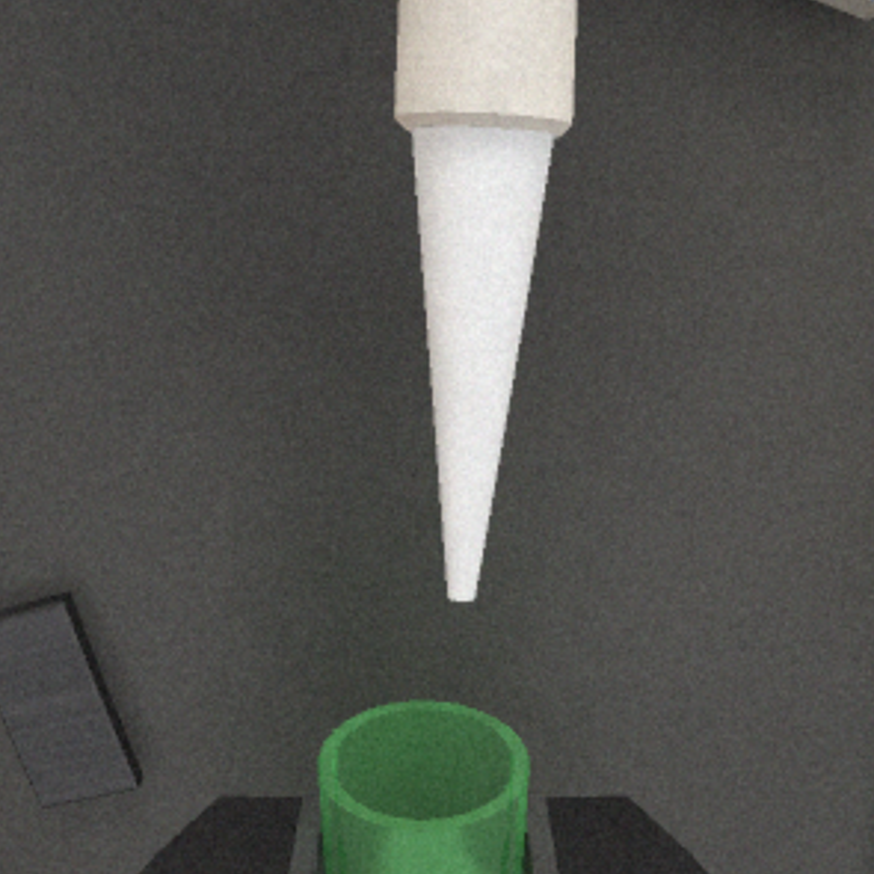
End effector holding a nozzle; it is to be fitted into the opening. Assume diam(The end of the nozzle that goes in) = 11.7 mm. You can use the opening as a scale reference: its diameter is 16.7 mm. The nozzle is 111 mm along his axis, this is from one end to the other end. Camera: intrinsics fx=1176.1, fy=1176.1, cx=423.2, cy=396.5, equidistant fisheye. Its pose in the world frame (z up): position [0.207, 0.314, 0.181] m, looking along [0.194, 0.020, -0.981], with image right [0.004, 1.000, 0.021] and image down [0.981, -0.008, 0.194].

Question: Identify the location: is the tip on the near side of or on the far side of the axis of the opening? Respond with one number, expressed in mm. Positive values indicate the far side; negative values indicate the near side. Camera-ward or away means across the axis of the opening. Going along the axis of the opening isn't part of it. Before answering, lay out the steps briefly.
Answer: Tip at [461, 596], opening at [423, 761]
Gap along the axis ≈ 16.7 mm
Pushed straight in, it lands at [458, 749]
Its miss has a component of 12.7 px to the far side
Scale that way ≈ 6.56 px/mm
Offset = 12.7 / 6.56 = 1.9 mm
Final answer: 1.9
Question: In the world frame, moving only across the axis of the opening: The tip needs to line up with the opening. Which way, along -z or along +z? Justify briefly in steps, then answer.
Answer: Move right ≈ -3.2 mm, along [0.01, 1.00, 0.04]
Move to the far side ≈ -1.9 mm, along [-0.17, 0.04, -0.99]
z: -3.2 × 0.04 + -1.9 × -0.99 = 1.8 mm
Final answer: +z
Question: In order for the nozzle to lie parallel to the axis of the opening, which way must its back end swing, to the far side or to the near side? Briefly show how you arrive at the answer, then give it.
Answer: If it were straight, the nozzle would be seen about 60° from end-on
It's seen about 72° from end-on
Its back end leans 72 - 60 = 12° to the far side, so its tip points to the near side
Final answer: near side
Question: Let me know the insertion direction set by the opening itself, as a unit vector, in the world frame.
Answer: [0.99, 0.00, -0.17]
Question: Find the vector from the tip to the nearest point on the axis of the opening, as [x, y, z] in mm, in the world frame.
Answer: [0.3, -3.3, 1.8]
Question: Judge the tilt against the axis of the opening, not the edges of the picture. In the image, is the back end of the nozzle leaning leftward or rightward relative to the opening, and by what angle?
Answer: Rightward, 2°
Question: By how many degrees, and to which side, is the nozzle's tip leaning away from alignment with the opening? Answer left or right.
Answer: 2 degrees, left
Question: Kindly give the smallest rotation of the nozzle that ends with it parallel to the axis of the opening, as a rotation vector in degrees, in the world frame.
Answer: [0, 12, 3]
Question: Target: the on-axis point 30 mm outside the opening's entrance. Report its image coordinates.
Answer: [423, 466]
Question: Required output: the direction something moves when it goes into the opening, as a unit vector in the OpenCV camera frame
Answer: [0.00, 0.94, 0.35]
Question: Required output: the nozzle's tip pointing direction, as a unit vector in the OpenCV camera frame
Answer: [-0.04, 0.99, 0.15]
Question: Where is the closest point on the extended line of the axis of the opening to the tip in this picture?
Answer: [423, 608]
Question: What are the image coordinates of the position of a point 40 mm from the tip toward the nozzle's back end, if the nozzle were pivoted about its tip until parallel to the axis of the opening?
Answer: [467, 128]
